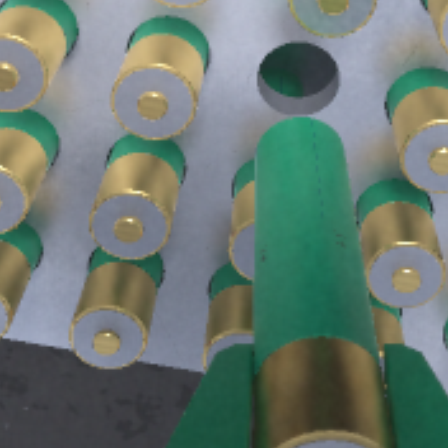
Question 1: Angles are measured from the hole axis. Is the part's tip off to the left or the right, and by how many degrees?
The left, 2°
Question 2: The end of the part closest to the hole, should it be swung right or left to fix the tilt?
It should be swung right.
